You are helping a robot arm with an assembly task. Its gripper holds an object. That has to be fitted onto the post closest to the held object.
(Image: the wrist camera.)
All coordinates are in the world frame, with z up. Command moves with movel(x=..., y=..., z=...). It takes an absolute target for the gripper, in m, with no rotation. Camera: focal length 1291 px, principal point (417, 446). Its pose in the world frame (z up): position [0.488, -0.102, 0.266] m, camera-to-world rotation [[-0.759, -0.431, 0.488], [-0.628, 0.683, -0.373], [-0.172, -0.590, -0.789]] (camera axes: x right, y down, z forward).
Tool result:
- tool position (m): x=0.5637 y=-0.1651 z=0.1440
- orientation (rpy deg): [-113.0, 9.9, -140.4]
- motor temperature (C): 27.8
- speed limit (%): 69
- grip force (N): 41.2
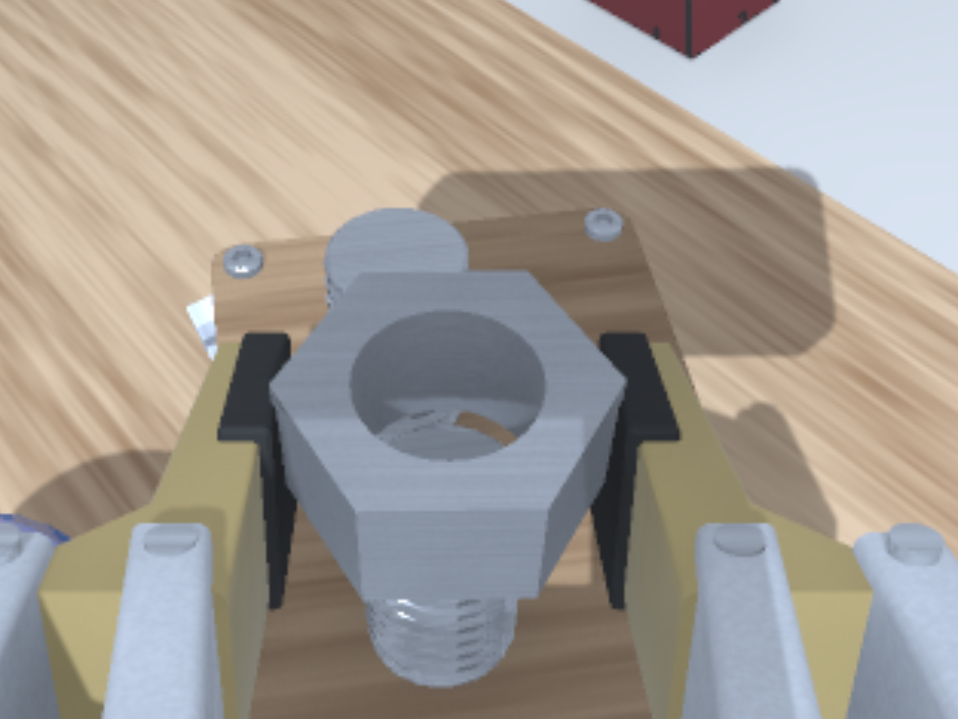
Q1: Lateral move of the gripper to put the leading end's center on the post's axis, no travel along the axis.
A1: movel(x=0.5637, y=-0.1651, z=0.1440)
